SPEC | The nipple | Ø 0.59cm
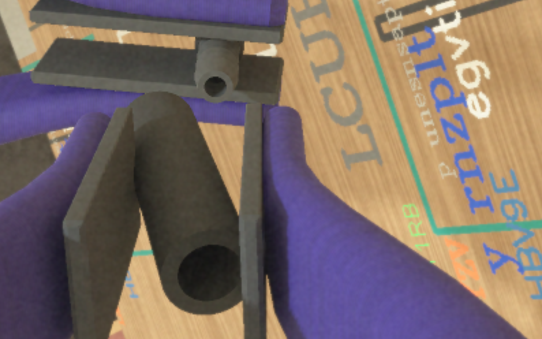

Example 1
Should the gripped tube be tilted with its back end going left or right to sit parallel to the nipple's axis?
Left
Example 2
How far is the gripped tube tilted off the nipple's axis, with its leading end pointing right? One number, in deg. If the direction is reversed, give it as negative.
-13
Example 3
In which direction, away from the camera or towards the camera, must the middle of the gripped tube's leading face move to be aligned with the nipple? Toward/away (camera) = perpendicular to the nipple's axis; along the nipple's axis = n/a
Towards
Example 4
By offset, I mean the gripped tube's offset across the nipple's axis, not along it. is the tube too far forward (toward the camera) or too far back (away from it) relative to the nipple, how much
too far back, 2.6 mm
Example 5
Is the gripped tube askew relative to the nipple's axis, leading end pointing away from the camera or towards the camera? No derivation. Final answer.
Away
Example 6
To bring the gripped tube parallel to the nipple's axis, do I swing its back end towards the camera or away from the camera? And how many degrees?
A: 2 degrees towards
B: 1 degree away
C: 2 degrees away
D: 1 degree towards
C
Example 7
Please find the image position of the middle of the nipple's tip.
[215, 86]
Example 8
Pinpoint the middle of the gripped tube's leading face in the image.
[157, 125]
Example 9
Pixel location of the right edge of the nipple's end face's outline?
[232, 89]
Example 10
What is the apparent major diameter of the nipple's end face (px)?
35 px
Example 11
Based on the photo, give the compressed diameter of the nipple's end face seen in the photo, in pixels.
32 px
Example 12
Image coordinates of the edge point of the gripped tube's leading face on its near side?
[162, 90]
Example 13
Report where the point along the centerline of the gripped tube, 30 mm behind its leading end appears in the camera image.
[199, 243]
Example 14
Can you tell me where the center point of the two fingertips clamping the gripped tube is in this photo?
[192, 165]
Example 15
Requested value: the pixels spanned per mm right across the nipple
7.6
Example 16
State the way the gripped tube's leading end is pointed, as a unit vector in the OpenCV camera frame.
[-0.22, -0.43, 0.87]
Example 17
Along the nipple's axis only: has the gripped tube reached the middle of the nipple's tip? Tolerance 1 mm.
No
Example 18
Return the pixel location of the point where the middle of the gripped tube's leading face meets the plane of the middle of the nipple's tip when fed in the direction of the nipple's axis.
[163, 97]
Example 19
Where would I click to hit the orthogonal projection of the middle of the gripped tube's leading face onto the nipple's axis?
[212, 114]
